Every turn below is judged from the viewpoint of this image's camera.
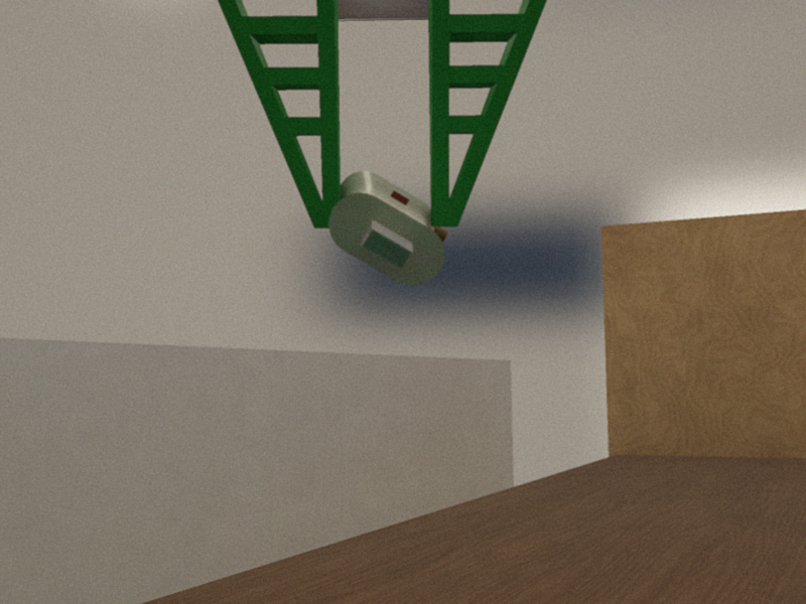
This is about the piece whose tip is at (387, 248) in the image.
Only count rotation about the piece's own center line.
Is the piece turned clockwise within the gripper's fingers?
yes
